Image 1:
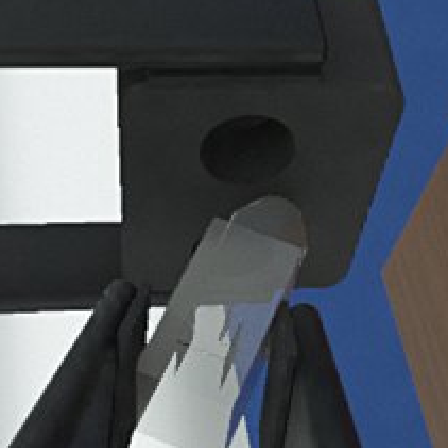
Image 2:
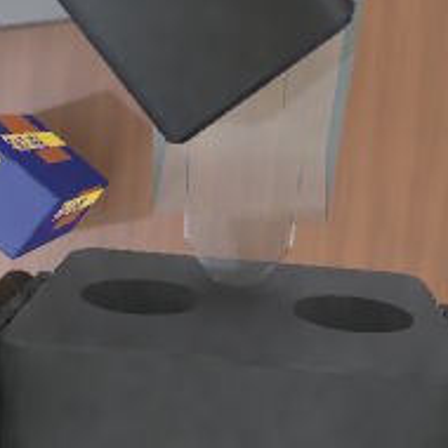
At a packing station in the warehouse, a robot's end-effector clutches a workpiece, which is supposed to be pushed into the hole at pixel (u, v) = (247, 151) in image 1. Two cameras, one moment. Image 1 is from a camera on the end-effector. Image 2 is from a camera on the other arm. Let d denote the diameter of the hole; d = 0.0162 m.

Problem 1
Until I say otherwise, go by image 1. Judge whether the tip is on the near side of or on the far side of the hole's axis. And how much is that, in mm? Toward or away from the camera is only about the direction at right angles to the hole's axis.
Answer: far side, 13 mm
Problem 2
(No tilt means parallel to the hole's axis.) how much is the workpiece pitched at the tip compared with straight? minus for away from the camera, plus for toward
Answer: -5.4°
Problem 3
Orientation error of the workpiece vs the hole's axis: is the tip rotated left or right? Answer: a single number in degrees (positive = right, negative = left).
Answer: 26.0
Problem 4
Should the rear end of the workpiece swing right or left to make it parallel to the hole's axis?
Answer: right
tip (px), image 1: (278, 214)
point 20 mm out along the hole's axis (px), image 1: (260, 247)
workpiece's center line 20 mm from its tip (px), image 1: (237, 299)
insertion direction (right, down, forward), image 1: [-0.09, -0.86, 0.51]
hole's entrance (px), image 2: (143, 295)
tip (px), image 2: (236, 264)
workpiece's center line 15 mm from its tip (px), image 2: (244, 171)
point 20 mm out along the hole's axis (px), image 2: (149, 139)
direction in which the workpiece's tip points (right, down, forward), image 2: [-0.08, 0.69, 0.72]
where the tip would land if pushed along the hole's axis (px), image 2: (234, 290)
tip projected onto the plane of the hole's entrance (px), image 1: (276, 198)
